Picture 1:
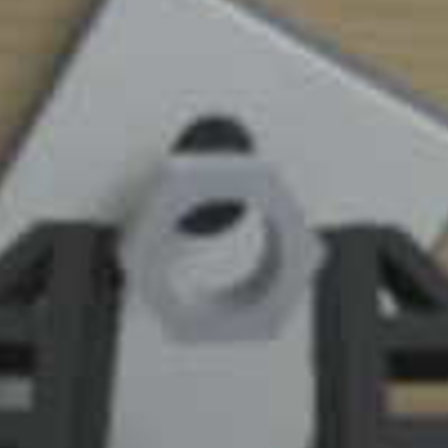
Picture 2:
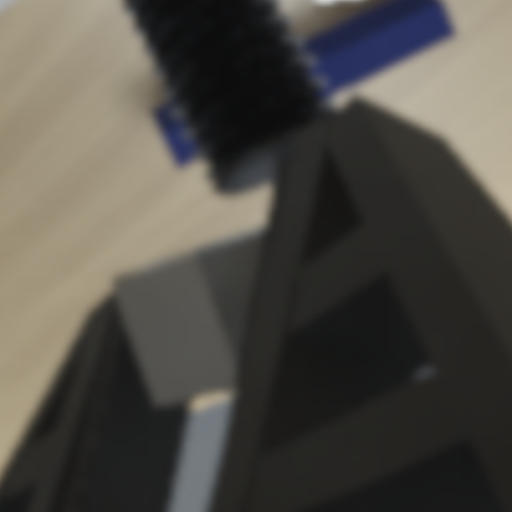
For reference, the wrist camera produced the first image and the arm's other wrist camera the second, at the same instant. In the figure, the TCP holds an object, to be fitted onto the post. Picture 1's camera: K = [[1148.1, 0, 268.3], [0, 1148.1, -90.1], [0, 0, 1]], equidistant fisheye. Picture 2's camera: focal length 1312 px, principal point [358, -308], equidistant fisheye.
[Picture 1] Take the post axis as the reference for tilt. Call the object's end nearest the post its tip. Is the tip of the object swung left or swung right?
It's swung left.
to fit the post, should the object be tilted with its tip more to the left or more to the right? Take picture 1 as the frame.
right
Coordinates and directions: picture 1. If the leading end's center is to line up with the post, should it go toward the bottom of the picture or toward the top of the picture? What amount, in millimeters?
3.2 mm up
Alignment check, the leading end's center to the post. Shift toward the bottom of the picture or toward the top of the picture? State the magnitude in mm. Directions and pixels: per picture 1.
3.2 mm up
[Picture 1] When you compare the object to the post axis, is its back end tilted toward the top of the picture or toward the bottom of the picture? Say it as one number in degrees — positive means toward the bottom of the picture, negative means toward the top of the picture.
0
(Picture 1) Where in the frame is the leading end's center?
[210, 237]
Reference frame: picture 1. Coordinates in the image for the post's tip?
[202, 190]
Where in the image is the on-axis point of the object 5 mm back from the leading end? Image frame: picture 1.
[220, 251]
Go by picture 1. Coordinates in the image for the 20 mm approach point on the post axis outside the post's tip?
[182, 245]
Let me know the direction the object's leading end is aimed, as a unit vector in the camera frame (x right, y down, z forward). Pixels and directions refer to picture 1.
[-0.19, 0.07, 0.98]
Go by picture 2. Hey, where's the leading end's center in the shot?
[252, 230]
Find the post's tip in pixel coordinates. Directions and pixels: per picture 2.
[283, 164]
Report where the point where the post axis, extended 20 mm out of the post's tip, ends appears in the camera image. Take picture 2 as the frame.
[473, 508]
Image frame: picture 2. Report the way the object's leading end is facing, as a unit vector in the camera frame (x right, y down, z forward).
[-0.35, -0.86, 0.36]
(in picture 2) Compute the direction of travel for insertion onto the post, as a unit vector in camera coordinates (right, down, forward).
[-0.46, -0.75, 0.47]
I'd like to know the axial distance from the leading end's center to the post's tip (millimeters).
2.6
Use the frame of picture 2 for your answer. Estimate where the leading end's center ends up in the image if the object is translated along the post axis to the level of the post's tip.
[228, 184]
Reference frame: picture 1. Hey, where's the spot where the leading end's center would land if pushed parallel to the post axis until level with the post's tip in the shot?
[212, 230]
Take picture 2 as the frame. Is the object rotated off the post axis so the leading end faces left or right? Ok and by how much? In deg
7° right
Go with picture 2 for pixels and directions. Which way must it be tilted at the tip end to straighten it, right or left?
left
